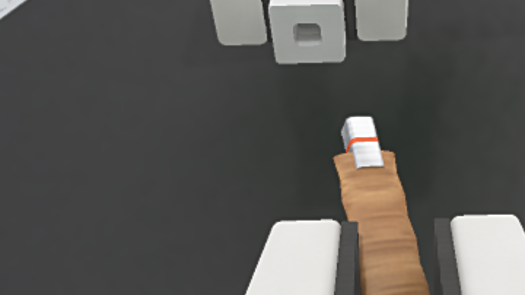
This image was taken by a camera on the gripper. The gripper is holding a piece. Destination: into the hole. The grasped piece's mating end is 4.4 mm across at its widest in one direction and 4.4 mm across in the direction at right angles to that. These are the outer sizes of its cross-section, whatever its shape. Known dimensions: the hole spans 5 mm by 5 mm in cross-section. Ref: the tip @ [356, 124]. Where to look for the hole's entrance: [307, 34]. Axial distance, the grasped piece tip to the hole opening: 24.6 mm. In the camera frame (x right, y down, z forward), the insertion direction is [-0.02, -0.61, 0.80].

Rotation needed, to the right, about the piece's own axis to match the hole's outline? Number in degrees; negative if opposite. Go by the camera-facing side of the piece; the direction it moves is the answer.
-15

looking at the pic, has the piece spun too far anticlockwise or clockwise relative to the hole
clockwise

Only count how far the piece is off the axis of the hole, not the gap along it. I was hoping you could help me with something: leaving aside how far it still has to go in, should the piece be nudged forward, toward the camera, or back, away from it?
back

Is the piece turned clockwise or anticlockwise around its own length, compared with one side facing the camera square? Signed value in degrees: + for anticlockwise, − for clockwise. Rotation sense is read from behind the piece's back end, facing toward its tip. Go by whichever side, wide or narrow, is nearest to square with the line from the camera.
-21

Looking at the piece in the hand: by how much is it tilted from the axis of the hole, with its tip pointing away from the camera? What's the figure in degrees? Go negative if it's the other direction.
-15

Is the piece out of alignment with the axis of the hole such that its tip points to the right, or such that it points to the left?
left

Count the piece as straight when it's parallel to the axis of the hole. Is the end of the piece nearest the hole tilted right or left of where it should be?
left

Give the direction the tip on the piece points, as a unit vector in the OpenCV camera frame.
[-0.22, -0.79, 0.58]

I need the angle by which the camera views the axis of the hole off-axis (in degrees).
36 degrees

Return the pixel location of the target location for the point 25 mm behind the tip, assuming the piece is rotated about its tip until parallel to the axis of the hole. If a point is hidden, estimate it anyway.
[353, 255]

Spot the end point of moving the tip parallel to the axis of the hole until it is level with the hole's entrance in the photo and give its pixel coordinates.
[359, 33]
